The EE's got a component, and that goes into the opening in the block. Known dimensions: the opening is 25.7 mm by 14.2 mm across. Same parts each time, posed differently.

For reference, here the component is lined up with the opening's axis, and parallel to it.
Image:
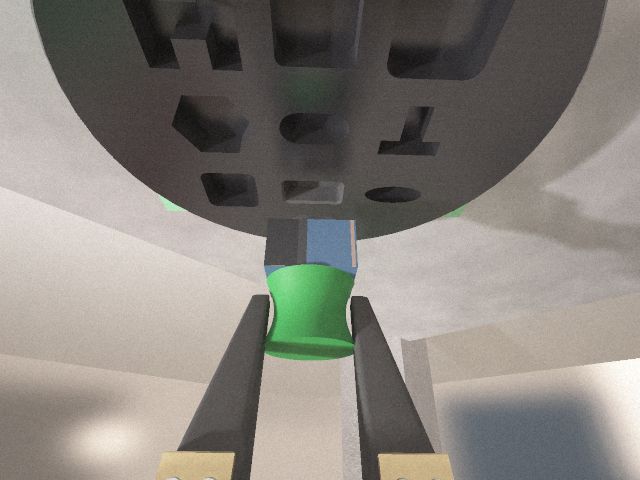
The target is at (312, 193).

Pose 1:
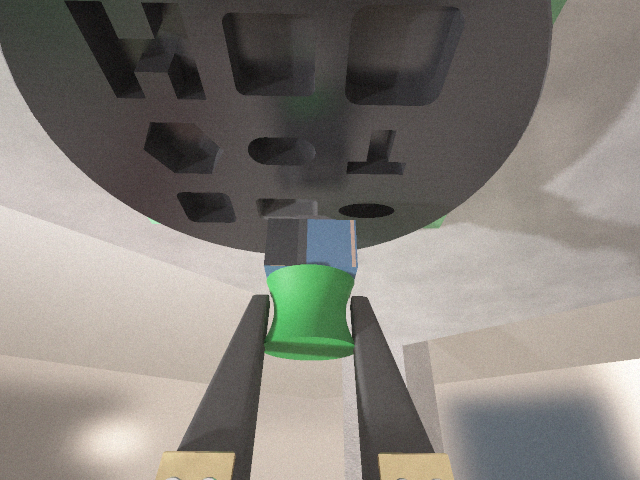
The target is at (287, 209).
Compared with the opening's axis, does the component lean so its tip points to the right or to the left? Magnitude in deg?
0°
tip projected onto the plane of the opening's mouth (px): (312, 200)
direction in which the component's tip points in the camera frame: [0.01, -0.86, 0.52]

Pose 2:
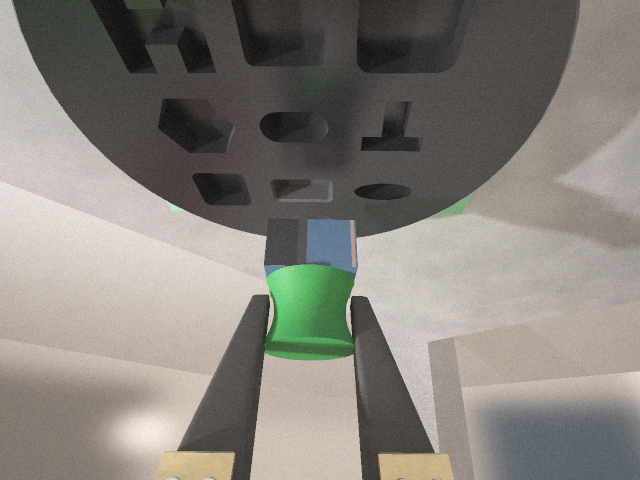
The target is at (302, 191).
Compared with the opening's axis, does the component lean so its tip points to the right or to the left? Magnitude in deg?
left, 2°
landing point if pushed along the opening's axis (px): (314, 190)
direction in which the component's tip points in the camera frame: [0.01, -0.86, 0.52]
